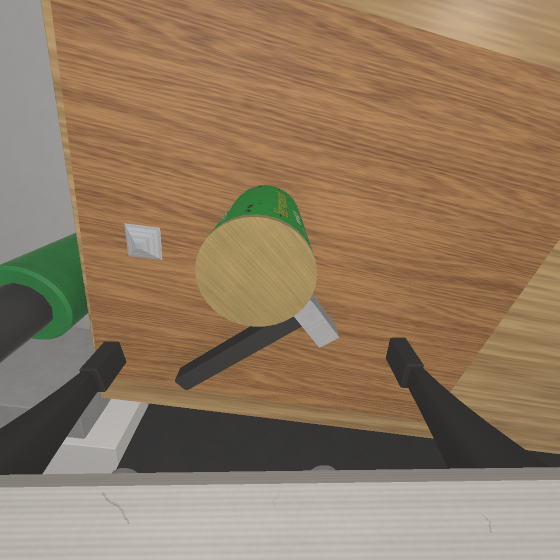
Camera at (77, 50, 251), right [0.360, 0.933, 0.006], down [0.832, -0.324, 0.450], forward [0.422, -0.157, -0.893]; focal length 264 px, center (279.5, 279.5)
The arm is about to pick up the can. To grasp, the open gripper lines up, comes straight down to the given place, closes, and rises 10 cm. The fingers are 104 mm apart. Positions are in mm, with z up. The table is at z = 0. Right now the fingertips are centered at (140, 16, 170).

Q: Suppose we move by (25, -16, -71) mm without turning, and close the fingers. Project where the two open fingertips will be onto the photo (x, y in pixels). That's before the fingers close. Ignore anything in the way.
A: (180, 313) and (332, 311)

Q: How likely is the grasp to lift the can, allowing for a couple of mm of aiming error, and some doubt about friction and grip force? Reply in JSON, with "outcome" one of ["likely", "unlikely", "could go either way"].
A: {"outcome": "unlikely"}

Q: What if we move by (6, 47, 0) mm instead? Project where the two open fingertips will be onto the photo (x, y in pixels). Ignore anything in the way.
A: (238, 327) and (515, 323)

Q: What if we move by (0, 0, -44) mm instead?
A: (166, 295) and (357, 292)

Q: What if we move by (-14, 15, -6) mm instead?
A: (141, 304) and (412, 300)

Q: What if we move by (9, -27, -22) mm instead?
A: (113, 349) and (321, 347)

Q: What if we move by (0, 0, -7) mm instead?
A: (132, 340) and (381, 336)

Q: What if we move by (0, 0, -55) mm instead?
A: (173, 285) and (352, 283)
